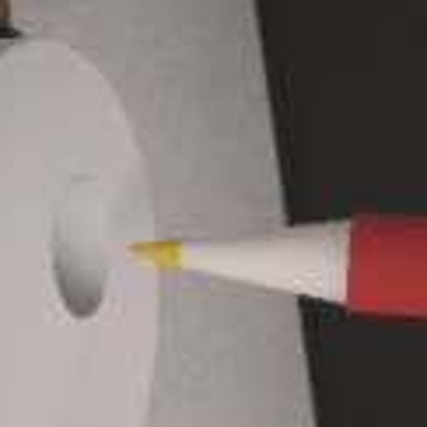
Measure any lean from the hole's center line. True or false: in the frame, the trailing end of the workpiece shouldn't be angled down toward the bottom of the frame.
True
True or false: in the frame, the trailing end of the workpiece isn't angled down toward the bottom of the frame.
False
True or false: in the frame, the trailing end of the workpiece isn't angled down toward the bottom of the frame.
False
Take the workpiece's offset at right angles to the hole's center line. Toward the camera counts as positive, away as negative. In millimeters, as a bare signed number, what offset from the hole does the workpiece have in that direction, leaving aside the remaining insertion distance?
-6.7
